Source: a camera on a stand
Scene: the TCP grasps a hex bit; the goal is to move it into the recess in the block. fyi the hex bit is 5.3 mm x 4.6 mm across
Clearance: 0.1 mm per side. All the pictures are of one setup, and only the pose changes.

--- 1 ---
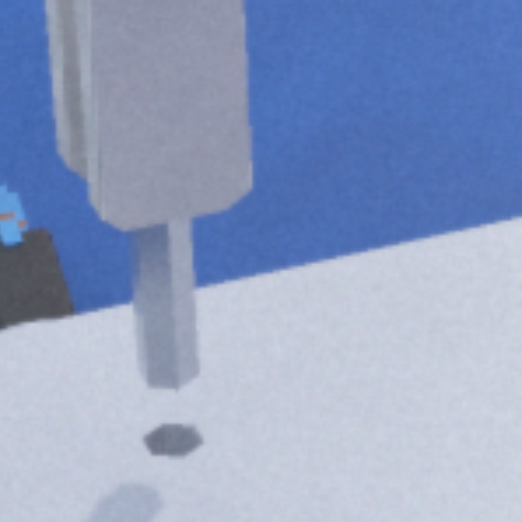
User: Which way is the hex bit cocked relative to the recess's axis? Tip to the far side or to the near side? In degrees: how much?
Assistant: 0 degrees

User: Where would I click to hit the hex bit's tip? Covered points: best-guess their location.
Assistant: (169, 375)

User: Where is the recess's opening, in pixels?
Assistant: (173, 440)

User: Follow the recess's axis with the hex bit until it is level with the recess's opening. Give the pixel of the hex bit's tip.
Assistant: (173, 440)

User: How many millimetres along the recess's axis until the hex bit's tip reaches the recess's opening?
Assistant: 6.6 mm

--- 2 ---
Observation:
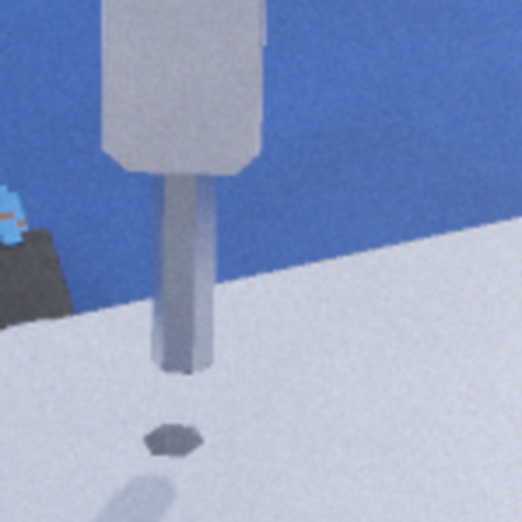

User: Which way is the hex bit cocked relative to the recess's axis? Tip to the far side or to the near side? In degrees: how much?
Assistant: near side, 15 degrees

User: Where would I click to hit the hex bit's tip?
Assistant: (182, 366)

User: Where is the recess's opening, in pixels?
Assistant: (173, 440)

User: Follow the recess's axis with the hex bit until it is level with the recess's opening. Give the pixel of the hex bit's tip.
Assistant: (186, 434)

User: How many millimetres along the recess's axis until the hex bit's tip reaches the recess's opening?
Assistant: 6.9 mm

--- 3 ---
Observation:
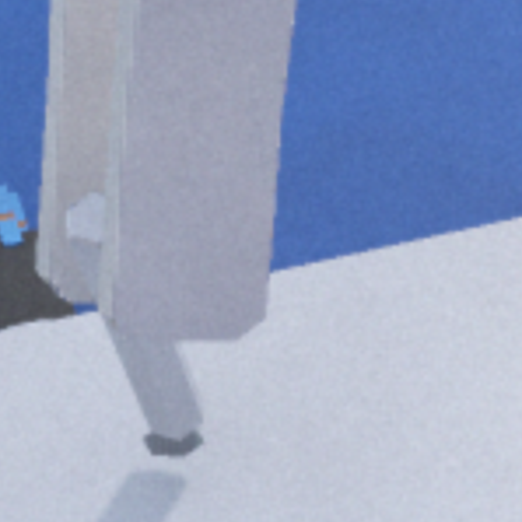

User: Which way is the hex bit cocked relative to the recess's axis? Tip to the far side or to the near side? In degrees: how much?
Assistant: far side, 27 degrees

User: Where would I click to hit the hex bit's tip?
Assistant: (176, 415)

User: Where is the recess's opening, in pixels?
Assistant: (173, 440)

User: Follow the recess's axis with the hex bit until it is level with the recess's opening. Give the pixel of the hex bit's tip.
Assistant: (178, 446)

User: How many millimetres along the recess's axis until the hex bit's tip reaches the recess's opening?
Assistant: 3.2 mm

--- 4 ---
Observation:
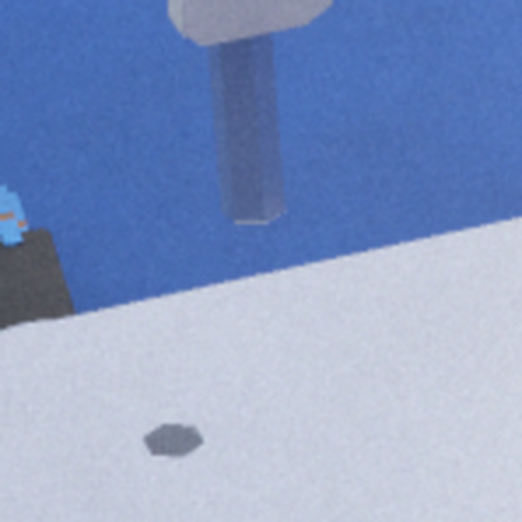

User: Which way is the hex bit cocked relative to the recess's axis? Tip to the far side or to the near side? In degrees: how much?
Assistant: near side, 7 degrees

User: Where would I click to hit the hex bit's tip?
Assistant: (253, 214)

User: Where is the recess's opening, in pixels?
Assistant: (173, 440)

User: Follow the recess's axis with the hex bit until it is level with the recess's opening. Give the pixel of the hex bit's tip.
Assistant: (264, 430)

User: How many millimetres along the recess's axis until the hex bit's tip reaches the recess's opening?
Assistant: 21.4 mm

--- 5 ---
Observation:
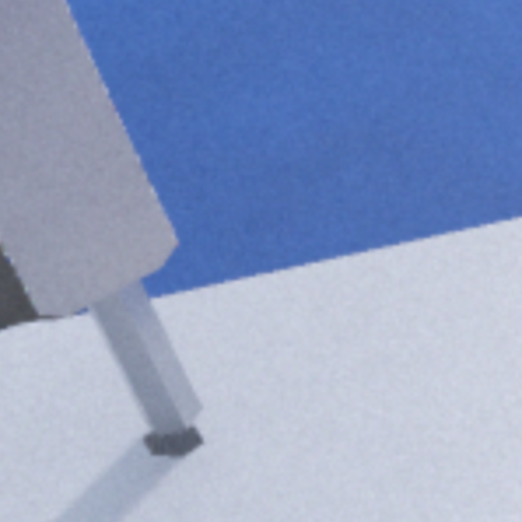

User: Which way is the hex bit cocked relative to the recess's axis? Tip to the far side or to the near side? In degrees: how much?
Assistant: far side, 6 degrees

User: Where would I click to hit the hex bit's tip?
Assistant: (175, 418)

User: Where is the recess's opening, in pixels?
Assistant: (173, 440)

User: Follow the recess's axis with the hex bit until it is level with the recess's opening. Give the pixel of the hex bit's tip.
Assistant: (175, 430)

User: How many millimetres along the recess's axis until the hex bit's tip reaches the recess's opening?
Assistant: 1.2 mm

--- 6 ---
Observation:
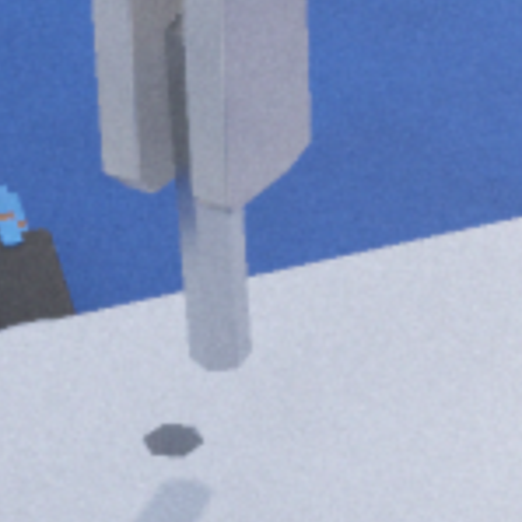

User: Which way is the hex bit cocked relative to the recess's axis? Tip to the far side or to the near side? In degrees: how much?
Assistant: far side, 2 degrees

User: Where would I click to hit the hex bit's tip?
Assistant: (220, 357)

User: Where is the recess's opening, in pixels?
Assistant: (173, 440)

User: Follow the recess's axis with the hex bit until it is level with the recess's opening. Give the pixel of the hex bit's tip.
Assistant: (224, 429)

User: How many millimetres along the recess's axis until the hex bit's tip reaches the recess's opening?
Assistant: 7.3 mm

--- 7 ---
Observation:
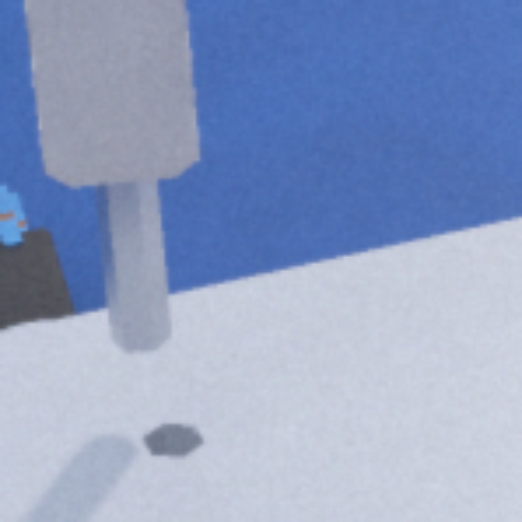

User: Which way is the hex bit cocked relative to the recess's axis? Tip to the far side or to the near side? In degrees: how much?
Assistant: near side, 2 degrees

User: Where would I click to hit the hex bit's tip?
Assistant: (141, 340)

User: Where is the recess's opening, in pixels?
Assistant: (173, 440)

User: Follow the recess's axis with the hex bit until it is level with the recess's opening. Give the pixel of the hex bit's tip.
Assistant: (146, 399)

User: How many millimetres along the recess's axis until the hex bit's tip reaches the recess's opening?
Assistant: 6.0 mm

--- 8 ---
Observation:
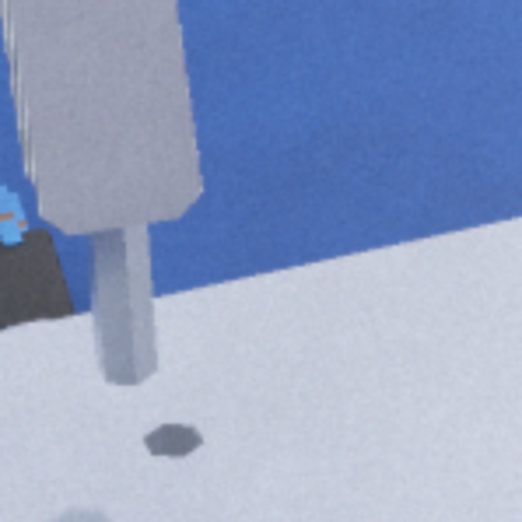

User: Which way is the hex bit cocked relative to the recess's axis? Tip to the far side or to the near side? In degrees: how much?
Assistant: far side, 6 degrees

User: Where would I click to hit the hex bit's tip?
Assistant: (127, 370)

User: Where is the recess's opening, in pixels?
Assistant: (173, 440)

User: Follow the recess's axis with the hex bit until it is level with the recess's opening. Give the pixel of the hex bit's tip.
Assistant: (133, 449)

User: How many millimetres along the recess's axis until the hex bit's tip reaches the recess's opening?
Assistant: 8.1 mm
